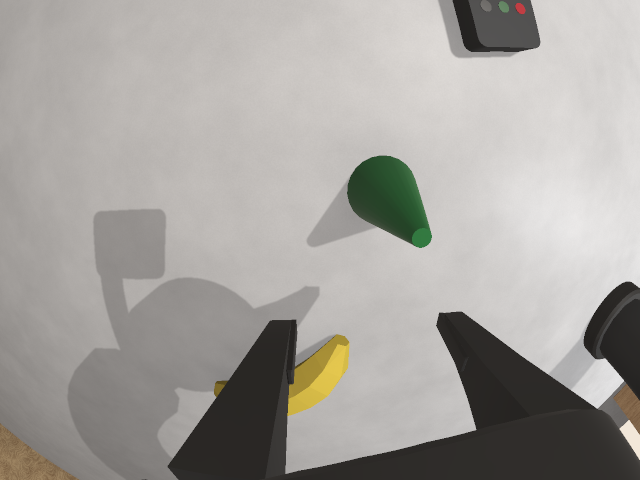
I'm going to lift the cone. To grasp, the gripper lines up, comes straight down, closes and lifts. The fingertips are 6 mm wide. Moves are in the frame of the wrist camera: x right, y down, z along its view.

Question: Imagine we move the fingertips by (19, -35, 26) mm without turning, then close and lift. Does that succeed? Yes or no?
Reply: Yes
